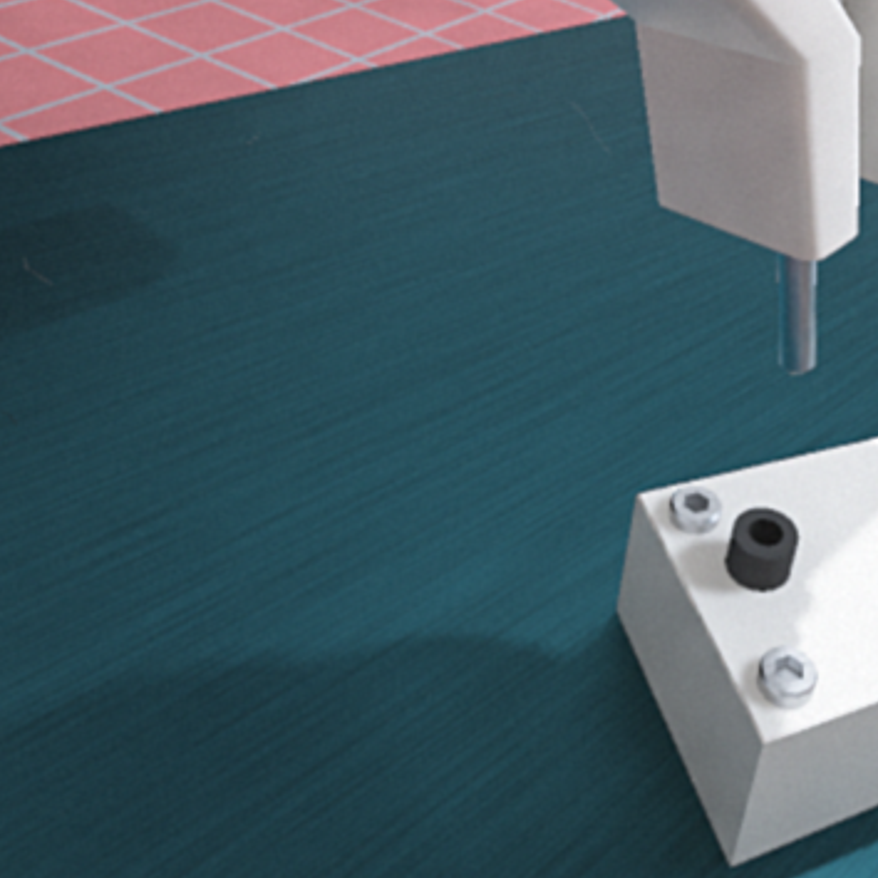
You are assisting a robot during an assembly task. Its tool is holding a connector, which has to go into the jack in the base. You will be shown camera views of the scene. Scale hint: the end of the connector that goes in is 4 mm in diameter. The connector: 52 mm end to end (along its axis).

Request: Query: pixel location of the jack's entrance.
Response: (765,532)

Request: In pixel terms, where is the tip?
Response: (797,366)

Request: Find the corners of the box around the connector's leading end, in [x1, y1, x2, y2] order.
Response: [784, 359, 809, 373]

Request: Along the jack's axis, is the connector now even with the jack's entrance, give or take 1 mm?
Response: No

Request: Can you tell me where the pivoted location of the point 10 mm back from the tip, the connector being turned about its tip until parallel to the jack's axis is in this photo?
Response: (814,292)

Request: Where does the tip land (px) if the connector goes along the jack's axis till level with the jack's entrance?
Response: (759,525)

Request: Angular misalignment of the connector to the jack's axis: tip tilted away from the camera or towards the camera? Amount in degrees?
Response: Towards, 0.6 degrees

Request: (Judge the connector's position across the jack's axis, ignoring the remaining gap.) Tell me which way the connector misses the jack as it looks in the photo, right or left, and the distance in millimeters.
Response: Left, 0.9 millimeters

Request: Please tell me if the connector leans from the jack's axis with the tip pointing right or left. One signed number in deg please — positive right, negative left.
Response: 11.2

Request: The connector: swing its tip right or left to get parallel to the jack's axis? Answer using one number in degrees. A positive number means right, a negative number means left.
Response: -11.2

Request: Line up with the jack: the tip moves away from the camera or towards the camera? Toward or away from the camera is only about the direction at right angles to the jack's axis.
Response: Towards
